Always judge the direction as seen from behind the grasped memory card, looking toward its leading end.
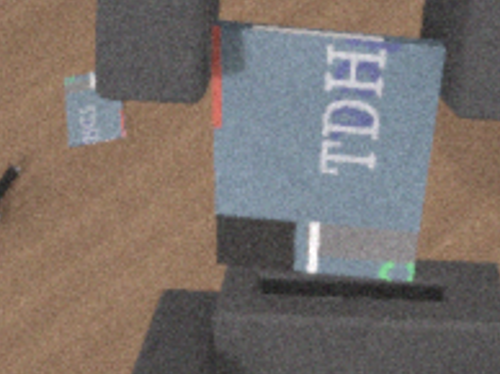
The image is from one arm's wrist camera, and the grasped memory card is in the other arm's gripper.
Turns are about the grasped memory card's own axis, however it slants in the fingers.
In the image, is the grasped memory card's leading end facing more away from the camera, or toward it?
away

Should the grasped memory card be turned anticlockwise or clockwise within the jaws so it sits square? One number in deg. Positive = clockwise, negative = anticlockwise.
-9.0
